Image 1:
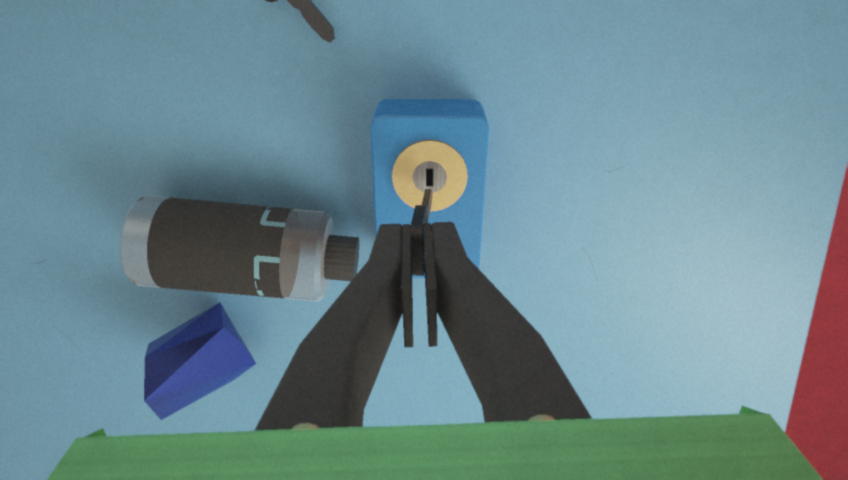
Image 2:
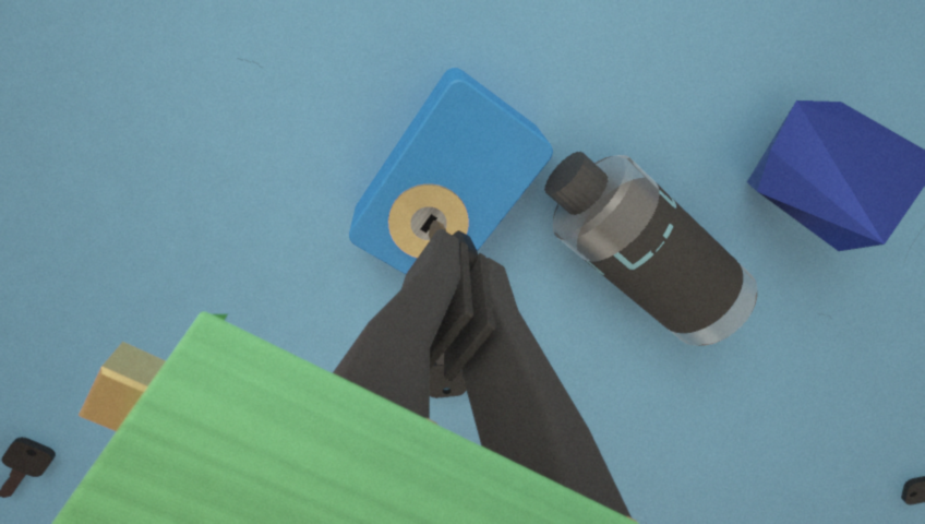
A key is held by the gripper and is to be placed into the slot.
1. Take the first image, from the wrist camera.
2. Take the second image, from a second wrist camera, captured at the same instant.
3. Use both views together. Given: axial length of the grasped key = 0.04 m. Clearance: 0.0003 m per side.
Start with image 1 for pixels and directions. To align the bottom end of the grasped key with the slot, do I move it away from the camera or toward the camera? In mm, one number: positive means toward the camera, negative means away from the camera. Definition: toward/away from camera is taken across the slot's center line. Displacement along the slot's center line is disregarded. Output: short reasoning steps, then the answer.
Image 1: leading end at (429, 193), slot at (429, 177)
Image 2: leading end at (435, 224), slot at (428, 223)
Let g be the gap along the axis, d the offset away from image 1's camera, and s the offset to the right in image 1
s ≈ -0.1 mm
In image 1 it looks 5.6 mm out along the axis: 0.38 g + 0.93 d = 5.6
In image 2 it looks 0.3 mm out along the axis: 0.4 g - 0.73 d - 0.56 s = 0.3
Solving: g = 6.6 mm, d = 3.3 mm
Final answer: +3.3

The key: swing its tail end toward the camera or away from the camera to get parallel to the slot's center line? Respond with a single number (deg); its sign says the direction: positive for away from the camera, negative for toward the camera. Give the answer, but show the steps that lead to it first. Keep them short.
If it were straight, the key would be seen about 24° from end-on
It's seen about 28° from end-on
Its tail end leans 28 - 24 = 4° away from the camera, so its leading end points toward the camera
Final answer: -4

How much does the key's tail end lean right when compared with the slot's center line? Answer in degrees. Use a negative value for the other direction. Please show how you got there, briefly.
Leading end at (429, 193)
30 mm back along its center line: (419, 238)
If it were straight, that would be at (428, 233)
The difference has a component of 9.0 px left
At about 3.26 px/mm, that's 9.0 / 3.26 = 2.8 mm
Its tail end leans asin(2.8 / 30) = 5° that way, so its leading end points right
Final answer: -5

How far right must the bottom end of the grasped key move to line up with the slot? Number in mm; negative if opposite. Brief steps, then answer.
Leading end at (429, 193), slot at (429, 177)
Gap along the axis ≈ 6.8 mm
Pushed straight in, it lands at (429, 185)
Its miss has a component of 0.3 px left
Scale that way ≈ 2.74 px/mm
Offset = 0.3 / 2.74 = 0.1 mm
Final answer: +0.1
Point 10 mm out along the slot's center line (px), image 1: (429, 188)
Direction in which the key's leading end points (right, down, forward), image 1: [0.11, -0.55, 0.83]
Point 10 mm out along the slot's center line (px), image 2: (429, 235)
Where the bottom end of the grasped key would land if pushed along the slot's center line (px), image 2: (434, 216)

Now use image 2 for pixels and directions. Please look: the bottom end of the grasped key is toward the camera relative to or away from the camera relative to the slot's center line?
Toward

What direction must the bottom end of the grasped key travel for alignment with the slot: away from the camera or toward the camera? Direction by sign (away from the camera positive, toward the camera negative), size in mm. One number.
+2.5
